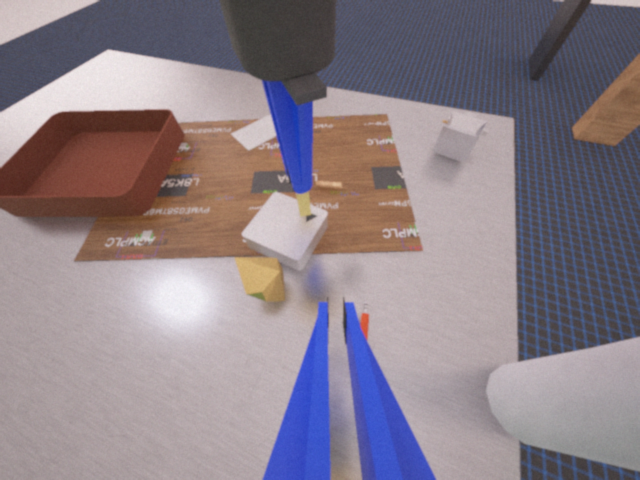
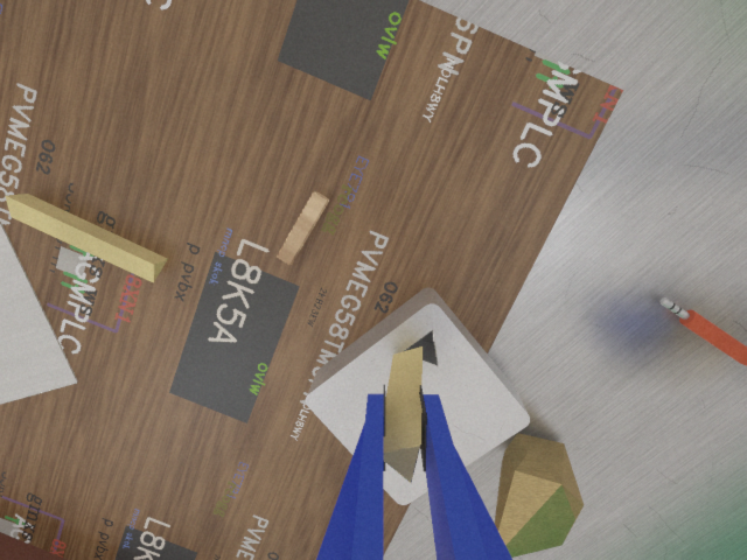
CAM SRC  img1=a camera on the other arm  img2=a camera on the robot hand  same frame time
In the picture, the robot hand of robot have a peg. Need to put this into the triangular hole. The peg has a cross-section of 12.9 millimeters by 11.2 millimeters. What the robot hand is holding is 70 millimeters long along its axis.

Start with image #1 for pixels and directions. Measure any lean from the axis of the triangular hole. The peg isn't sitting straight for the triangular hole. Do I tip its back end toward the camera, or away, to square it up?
Toward
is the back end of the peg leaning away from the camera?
yes
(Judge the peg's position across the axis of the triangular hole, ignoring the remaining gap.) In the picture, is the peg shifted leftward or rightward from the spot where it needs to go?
It's shifted leftward.
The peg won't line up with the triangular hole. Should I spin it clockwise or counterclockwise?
Spin it 20° counterclockwise.
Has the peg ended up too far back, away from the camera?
Yes
